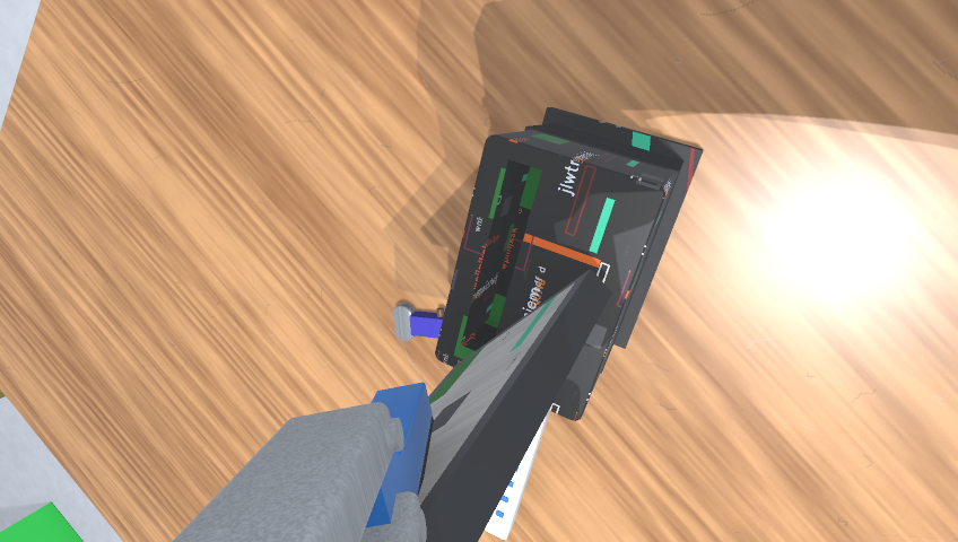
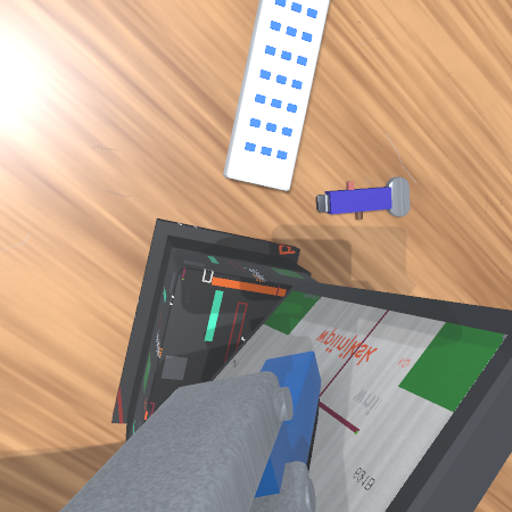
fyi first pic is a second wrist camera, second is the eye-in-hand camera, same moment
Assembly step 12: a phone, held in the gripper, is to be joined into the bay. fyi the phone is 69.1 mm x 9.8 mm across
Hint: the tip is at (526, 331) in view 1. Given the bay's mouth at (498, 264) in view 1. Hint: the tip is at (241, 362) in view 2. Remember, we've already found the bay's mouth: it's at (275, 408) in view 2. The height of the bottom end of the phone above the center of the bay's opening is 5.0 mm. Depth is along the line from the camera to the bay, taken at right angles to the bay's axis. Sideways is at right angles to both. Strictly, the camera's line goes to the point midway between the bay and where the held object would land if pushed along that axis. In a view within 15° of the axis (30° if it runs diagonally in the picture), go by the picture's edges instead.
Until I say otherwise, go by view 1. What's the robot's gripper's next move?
Tilt the phone's rear end 3 degrees right and 8 degrees up in the image, pivoting on its tip. Twist it 32 degrees counterclockwise, as seen from its rear end. Move the phone 12 mm left and 21 mm up in the image. Then push it straight in.
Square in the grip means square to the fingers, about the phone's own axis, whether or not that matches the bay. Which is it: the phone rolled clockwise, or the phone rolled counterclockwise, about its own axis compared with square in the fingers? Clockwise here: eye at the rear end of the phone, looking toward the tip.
counterclockwise
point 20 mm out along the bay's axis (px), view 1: (475, 280)
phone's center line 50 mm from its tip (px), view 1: (458, 422)
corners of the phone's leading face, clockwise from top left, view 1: (460, 364), (591, 271), (608, 290), (473, 380)
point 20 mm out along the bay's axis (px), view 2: (288, 433)
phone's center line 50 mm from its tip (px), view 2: (283, 397)
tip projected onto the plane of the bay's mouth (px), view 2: (239, 358)
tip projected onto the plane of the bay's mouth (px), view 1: (530, 326)
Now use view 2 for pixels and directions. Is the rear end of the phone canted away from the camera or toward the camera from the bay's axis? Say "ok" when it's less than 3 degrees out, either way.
toward
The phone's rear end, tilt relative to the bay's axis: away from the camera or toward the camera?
toward
